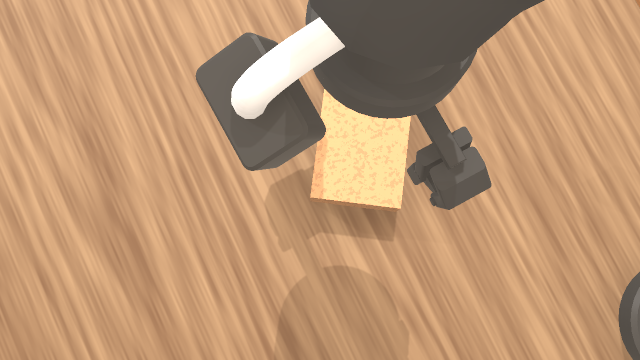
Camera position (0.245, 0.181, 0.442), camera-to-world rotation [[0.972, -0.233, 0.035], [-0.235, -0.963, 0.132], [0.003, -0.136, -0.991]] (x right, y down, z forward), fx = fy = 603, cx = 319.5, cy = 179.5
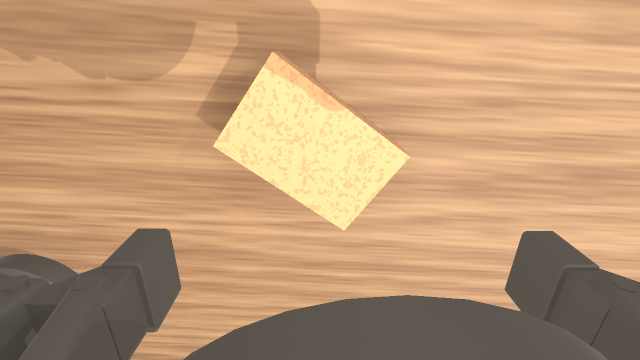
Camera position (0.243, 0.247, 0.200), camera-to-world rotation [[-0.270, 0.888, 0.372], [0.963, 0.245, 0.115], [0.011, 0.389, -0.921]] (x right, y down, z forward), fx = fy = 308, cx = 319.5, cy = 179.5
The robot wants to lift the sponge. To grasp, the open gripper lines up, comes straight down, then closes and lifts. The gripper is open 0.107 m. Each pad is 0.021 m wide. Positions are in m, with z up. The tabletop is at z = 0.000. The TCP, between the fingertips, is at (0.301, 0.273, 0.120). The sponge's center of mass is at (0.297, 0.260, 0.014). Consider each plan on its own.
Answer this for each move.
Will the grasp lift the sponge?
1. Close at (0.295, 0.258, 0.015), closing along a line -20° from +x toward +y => Yes
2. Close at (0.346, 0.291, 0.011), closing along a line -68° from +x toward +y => No
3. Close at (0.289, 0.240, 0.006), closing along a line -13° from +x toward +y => Yes
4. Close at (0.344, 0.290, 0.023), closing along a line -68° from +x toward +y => No
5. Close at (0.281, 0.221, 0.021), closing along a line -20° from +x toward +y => Yes
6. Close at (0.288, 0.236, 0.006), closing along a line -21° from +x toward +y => Yes
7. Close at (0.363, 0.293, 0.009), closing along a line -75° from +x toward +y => No
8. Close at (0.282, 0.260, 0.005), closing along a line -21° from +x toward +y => Yes
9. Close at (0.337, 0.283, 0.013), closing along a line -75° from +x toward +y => No
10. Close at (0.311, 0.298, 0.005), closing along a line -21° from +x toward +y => Yes
